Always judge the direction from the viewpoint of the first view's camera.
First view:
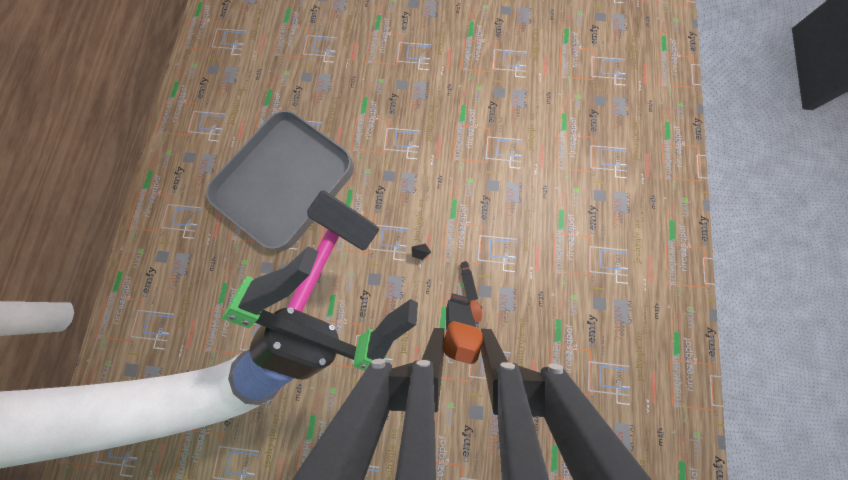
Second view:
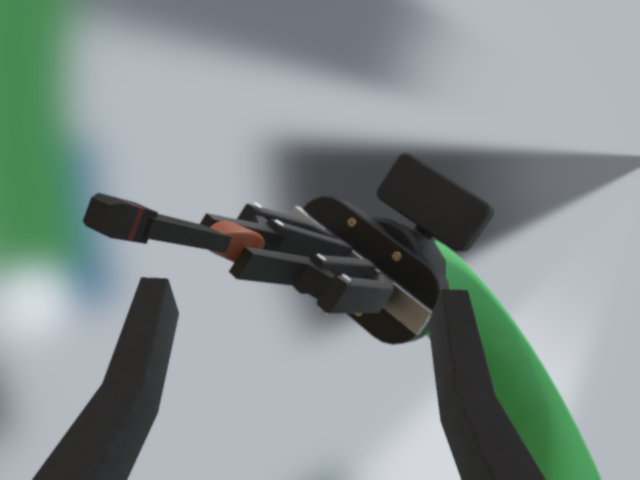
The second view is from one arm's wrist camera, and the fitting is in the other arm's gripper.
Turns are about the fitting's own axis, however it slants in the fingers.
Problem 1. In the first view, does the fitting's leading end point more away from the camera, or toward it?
Away
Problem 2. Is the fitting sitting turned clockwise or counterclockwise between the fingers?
Clockwise
